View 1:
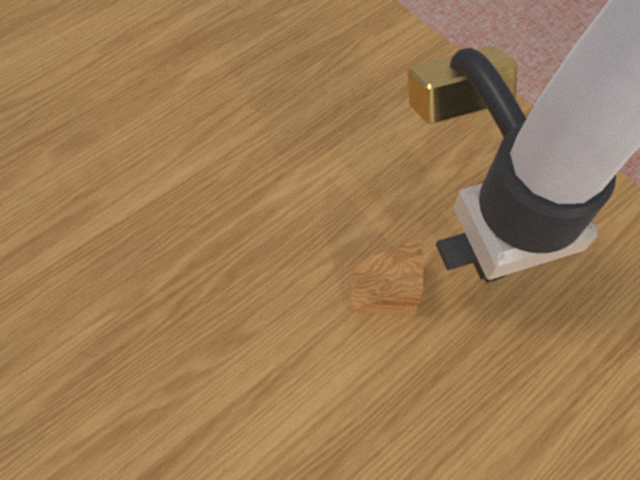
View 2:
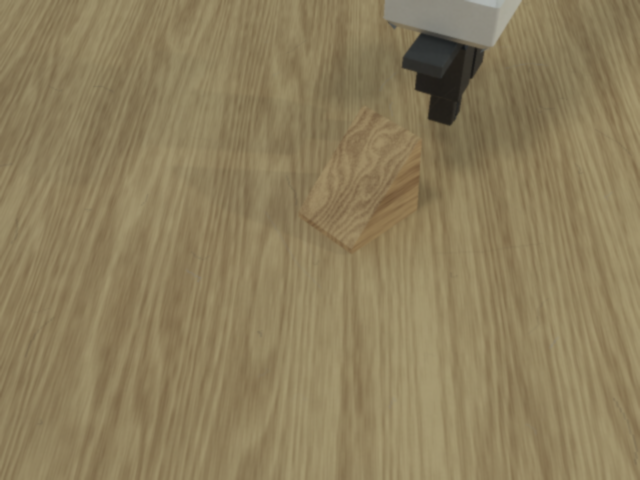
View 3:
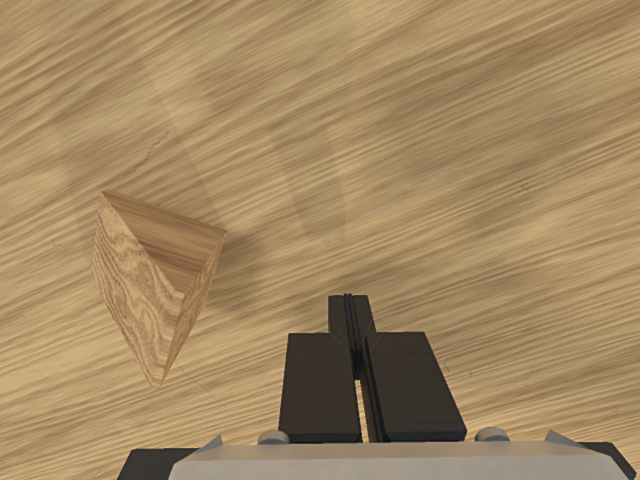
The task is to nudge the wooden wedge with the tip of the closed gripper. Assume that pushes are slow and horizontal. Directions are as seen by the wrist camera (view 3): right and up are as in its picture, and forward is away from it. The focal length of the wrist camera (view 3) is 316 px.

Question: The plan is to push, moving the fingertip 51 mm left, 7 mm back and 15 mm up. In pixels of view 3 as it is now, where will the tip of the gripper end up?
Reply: (187, 263)

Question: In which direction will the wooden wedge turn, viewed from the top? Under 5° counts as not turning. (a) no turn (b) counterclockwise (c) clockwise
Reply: b

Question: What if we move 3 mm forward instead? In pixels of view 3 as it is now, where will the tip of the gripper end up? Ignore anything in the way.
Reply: (346, 305)

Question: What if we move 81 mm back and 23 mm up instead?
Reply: (426, 231)

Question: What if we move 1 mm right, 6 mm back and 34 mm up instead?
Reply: (351, 203)

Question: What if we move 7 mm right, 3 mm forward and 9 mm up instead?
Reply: (367, 278)
